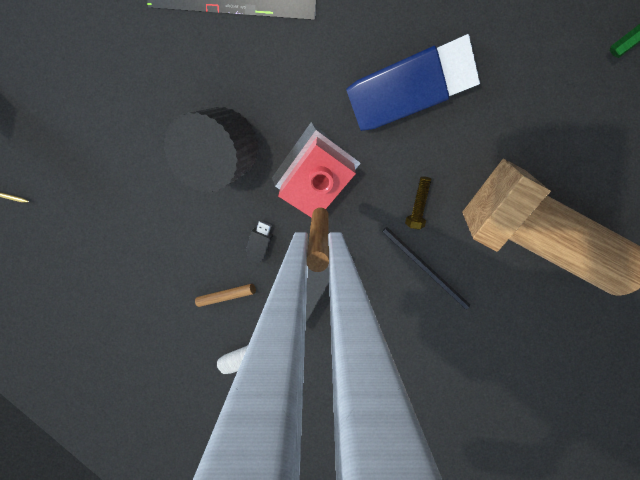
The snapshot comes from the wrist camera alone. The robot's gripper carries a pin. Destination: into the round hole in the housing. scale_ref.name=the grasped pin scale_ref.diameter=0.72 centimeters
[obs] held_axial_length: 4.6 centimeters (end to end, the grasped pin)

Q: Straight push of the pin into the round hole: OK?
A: Not yet. Swing the pin's back end 11 deg away from the camera, pivoting on its tip. Move the pin 0.7 mm left and 3.1 mm towards the camera. Then slide it straight in.

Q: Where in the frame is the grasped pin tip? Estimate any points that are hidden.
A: (320, 215)

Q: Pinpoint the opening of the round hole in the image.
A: (320, 182)

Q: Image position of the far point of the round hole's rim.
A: (320, 190)

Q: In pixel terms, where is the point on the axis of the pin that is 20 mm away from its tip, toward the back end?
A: (319, 231)

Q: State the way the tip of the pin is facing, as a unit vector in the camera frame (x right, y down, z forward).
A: [0.02, -0.38, 0.92]

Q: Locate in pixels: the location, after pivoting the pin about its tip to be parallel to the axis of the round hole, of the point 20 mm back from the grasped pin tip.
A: (318, 240)
